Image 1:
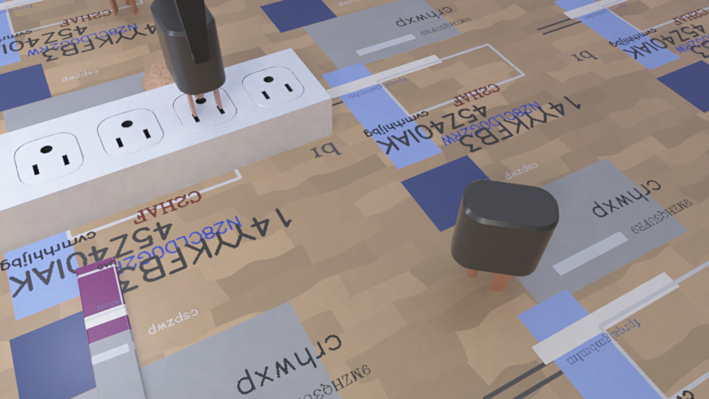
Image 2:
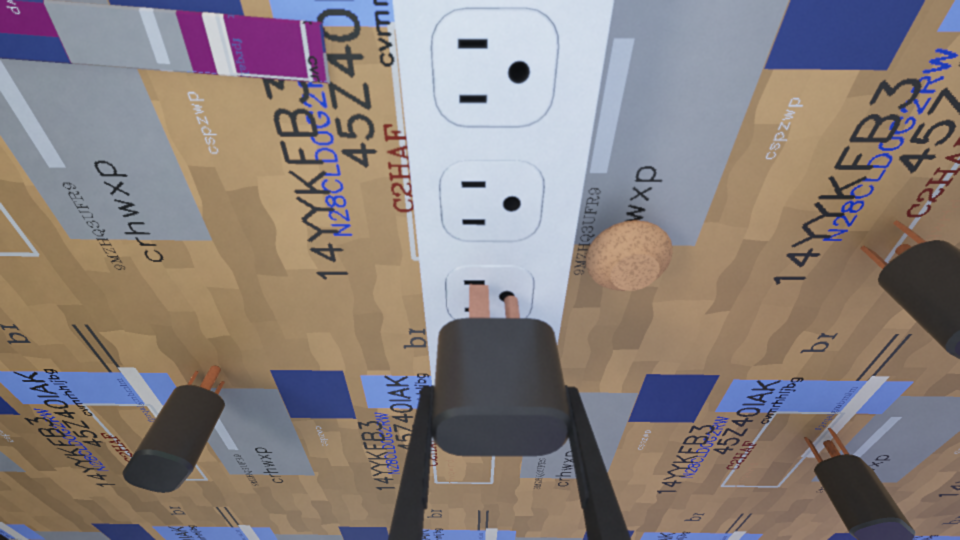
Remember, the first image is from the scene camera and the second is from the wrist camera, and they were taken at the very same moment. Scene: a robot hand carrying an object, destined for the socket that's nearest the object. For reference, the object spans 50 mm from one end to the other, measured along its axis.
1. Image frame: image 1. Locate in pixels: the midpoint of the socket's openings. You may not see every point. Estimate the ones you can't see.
(204, 107)

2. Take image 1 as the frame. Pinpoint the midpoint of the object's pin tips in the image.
(203, 103)

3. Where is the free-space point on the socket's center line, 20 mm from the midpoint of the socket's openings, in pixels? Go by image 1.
(197, 74)

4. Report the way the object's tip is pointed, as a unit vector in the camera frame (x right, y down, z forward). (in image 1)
[-0.02, 0.66, 0.75]

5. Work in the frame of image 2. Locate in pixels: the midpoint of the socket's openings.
(489, 296)

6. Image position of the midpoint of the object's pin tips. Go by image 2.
(493, 299)

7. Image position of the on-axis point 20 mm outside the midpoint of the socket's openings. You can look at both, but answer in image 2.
(490, 341)

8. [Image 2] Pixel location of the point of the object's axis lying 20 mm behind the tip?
(496, 345)

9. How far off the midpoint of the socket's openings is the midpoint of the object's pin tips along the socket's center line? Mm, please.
1.7 mm

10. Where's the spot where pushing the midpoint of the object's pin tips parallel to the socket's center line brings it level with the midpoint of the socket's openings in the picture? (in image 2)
(493, 296)

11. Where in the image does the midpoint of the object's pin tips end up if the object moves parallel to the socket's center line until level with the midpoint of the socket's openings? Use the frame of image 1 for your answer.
(203, 106)

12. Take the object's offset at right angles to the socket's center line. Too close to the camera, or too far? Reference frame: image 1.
Too far.

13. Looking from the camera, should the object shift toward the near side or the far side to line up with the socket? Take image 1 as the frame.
Near side

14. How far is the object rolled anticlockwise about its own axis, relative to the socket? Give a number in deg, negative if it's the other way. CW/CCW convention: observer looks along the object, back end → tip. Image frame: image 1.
-1.1
